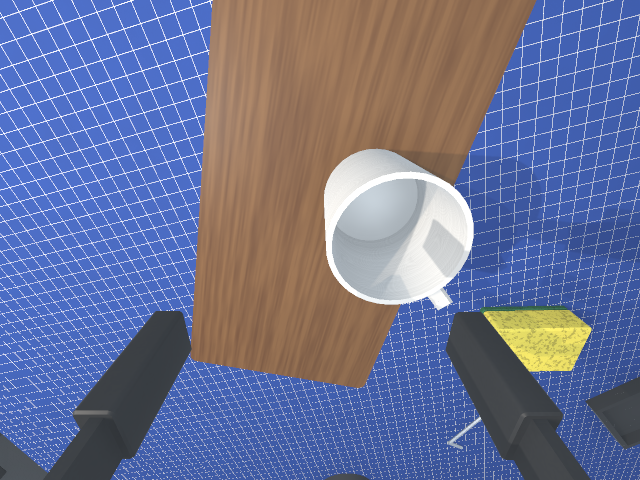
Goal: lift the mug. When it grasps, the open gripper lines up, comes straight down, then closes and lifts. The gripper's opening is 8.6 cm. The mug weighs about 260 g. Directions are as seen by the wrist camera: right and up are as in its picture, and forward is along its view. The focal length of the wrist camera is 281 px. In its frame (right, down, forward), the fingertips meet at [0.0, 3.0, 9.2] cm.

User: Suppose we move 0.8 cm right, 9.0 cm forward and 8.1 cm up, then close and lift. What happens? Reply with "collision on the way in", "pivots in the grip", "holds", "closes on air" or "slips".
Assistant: collision on the way in

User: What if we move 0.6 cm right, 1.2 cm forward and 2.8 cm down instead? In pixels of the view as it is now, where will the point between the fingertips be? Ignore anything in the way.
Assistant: [336, 397]

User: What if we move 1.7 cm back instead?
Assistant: [318, 351]
